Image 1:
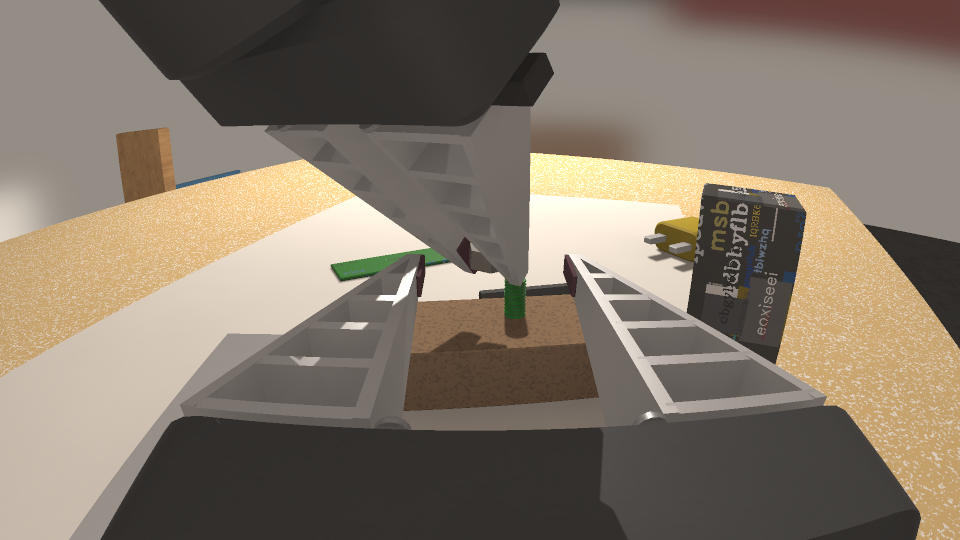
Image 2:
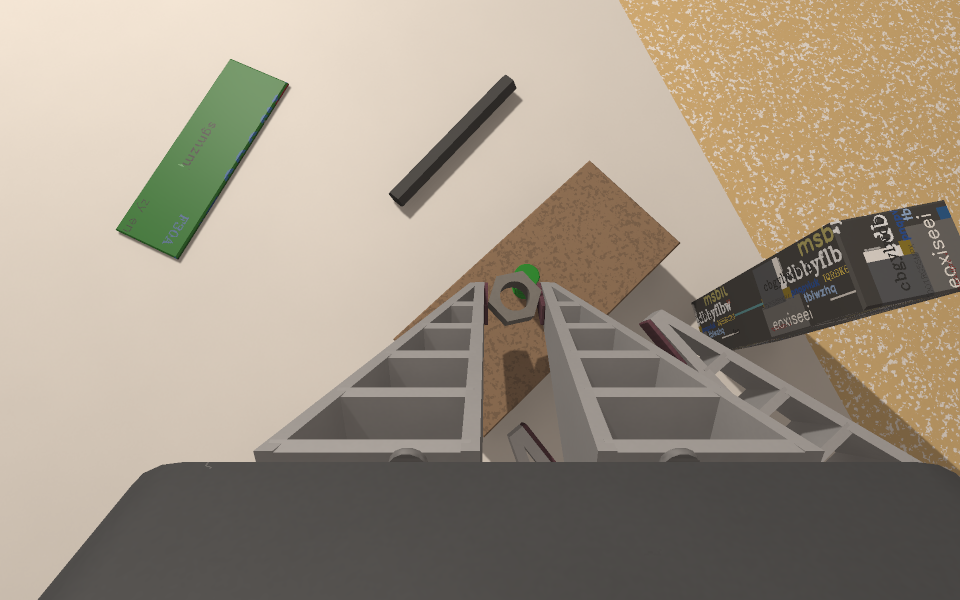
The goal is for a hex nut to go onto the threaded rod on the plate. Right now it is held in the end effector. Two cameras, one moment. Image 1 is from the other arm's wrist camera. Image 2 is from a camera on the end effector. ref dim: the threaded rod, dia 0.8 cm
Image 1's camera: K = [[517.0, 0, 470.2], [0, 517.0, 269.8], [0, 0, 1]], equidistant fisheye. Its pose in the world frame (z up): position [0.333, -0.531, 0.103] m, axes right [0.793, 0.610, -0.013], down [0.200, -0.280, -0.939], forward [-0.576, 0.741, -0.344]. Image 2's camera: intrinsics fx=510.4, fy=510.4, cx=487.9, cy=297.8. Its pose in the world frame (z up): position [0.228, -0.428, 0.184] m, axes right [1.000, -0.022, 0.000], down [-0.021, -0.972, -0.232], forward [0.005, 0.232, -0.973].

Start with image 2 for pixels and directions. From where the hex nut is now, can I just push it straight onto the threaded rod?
No. Tilt the hex nut's top 4.4 degrees to the left, pivoting on its lower end. Move the hex nut 4.8 mm to the right and 9.6 mm toward the top of the picture. Then slide it straight on.

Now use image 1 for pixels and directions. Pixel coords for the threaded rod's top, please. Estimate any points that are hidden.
[515, 279]

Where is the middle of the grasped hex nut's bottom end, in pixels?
[488, 265]

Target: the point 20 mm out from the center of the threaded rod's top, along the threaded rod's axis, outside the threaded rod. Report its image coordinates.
[516, 225]

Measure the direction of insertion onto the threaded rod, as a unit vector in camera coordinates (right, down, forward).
[0.01, 0.94, 0.34]

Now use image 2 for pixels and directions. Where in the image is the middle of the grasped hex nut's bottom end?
[512, 301]

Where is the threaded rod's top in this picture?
[526, 275]

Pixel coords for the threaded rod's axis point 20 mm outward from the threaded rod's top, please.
[532, 254]

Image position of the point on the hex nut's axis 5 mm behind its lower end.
[514, 297]

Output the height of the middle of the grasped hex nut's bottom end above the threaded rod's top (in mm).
6.9 mm

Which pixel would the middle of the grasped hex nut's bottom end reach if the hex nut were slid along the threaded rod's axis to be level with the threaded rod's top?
[511, 306]

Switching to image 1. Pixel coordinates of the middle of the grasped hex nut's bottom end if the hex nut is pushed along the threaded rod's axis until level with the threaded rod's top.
[488, 284]

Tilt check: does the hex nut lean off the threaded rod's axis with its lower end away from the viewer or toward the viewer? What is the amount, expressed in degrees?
away, 2.3 degrees
